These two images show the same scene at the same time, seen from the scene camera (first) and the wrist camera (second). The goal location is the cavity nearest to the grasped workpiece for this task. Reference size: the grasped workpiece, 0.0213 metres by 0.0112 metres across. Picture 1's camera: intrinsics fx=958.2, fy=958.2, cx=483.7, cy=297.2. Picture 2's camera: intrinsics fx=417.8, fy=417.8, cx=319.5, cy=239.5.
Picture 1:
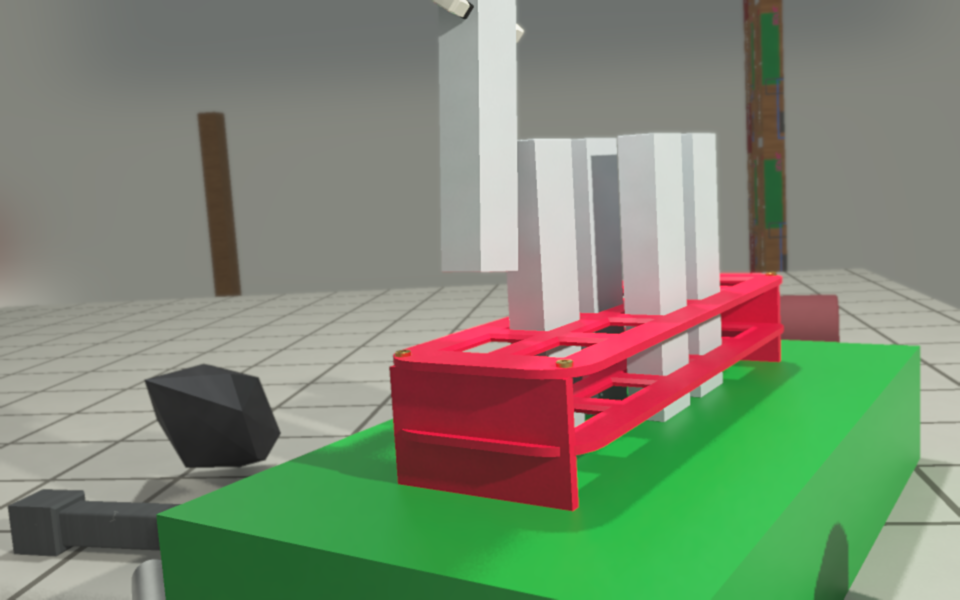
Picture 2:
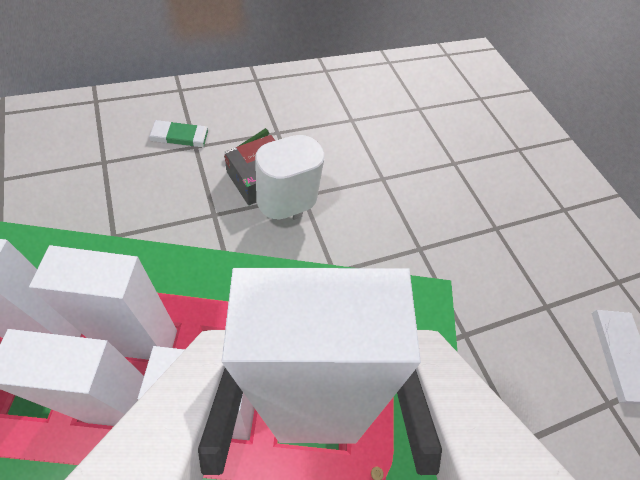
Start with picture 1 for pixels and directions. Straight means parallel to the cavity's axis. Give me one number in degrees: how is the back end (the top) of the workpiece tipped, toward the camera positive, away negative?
-5°

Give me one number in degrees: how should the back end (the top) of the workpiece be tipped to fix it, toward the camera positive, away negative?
+5°

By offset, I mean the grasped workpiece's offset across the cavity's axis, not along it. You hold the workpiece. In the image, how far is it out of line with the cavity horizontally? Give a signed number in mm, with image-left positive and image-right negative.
+0.7 mm

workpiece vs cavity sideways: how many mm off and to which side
0.7 mm, left

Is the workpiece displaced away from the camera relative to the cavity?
Yes

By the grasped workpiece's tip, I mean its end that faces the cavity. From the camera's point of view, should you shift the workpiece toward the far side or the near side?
The near side

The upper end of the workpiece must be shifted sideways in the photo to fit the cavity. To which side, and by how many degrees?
Left, 3°
